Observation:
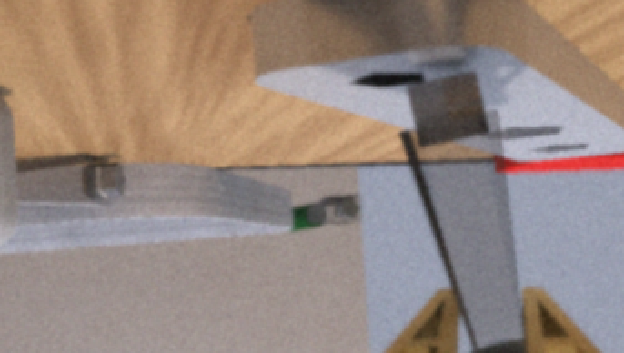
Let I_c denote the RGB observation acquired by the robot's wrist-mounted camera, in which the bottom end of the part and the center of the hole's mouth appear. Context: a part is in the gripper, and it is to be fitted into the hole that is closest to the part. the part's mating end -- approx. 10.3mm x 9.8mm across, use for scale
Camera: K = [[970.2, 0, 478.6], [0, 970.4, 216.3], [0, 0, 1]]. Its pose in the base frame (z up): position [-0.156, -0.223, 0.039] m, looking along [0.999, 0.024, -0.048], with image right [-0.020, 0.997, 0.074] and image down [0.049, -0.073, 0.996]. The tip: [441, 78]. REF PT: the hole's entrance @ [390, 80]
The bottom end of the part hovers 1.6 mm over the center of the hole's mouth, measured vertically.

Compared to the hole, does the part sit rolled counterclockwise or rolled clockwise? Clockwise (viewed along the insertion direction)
Clockwise
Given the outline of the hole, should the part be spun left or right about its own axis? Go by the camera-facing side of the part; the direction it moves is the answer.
Left
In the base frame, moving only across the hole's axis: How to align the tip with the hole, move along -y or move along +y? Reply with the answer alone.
-y
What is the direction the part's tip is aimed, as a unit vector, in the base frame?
[-0.16, -0.14, -0.98]
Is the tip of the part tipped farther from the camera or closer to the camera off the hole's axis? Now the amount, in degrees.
Closer, 9°
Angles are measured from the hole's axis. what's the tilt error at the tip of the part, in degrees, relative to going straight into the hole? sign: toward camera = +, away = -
+9°
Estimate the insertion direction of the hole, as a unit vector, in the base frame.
[0.00, 0.00, -1.00]
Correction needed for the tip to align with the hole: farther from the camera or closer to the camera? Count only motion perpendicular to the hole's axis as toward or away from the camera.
Farther
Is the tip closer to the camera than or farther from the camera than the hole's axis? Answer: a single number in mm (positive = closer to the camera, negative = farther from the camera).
6.4
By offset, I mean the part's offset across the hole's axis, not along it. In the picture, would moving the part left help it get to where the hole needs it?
Yes
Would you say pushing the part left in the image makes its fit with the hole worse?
No
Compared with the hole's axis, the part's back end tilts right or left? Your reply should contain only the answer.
Right
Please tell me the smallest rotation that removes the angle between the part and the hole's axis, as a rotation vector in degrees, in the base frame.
[8, -9, 0]
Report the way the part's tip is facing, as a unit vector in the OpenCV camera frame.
[-0.21, -0.97, -0.12]
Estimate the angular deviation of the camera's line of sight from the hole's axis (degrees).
79°
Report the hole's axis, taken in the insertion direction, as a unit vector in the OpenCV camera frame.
[-0.07, -1.00, 0.05]
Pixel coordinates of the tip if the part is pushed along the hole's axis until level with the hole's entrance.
[440, 68]
